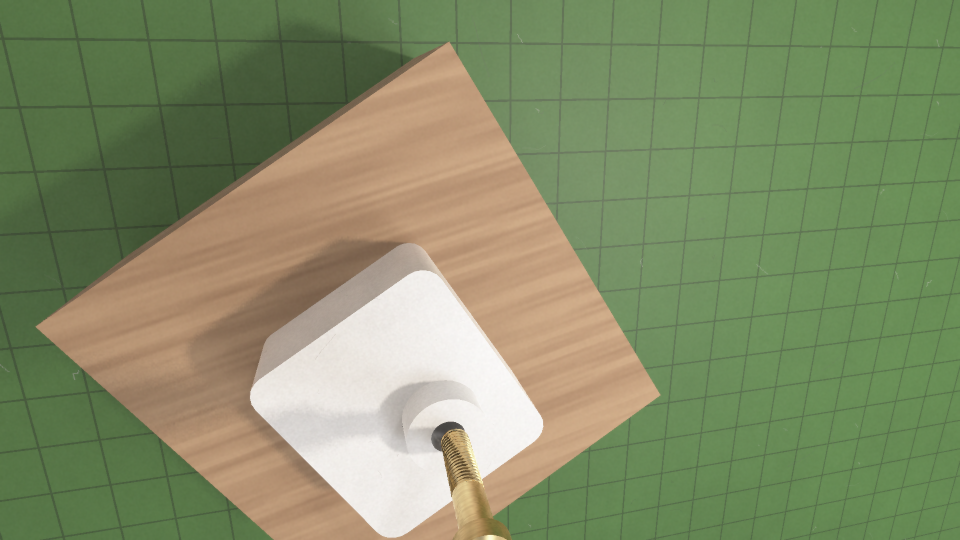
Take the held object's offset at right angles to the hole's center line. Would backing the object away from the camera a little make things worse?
Yes

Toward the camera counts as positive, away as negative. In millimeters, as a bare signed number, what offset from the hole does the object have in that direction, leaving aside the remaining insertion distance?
-1.0

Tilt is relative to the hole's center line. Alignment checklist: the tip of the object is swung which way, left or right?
right

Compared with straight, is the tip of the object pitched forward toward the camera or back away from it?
The tip is pitched back away from the camera.

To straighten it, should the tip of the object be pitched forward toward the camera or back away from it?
The tip should be pitched forward toward the camera.

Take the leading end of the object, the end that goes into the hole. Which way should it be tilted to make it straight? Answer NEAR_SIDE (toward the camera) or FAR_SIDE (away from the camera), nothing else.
NEAR_SIDE

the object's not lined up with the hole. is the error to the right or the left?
to the right
